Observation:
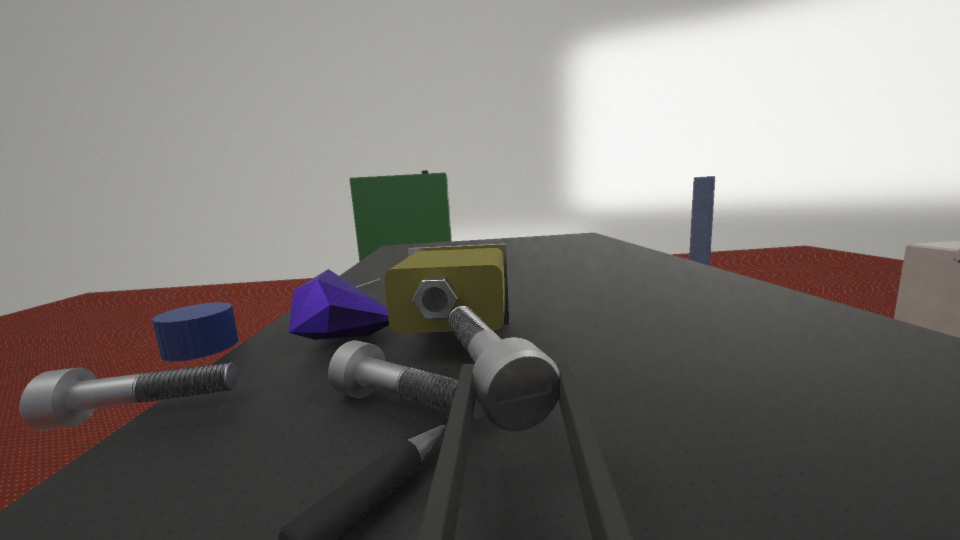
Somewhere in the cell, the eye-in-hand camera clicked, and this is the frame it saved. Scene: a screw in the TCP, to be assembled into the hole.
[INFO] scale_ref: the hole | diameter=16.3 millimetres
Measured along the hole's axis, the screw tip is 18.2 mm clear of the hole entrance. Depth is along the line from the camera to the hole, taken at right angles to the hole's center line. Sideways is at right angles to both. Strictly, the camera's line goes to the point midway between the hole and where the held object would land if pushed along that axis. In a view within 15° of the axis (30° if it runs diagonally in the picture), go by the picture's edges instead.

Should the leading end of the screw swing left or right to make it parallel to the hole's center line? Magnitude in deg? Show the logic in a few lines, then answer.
Leading end at (461, 318)
50 mm back along its center line: (488, 350)
If it were straight, that would be at (448, 355)
The difference has a component of 33.7 px right
At about 2.24 px/mm, that's 33.7 / 2.24 = 15.0 mm
Its tail end leans asin(15.0 / 50) = 17° that way, so its leading end points left
Answer: 17 deg right
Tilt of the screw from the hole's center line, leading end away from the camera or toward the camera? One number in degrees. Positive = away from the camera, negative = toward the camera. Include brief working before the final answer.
Leading end at (461, 318)
50 mm back along its center line: (488, 350)
If it were straight, that would be at (448, 355)
The difference has a component of 19.2 px toward the camera
At about 2.1 px/mm, that's 19.2 / 2.1 = 9.1 mm
Its tail end leans asin(9.1 / 50) = 10° that way, so its leading end points away from the camera
Answer: 10
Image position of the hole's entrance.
(434, 299)
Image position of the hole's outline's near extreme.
(440, 288)
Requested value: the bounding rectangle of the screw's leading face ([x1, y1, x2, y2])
[449, 306, 473, 331]
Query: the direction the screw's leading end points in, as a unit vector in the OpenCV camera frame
[-0.29, -0.17, 0.94]
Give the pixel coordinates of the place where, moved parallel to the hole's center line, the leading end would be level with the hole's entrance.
(465, 309)
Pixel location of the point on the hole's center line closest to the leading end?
(428, 308)
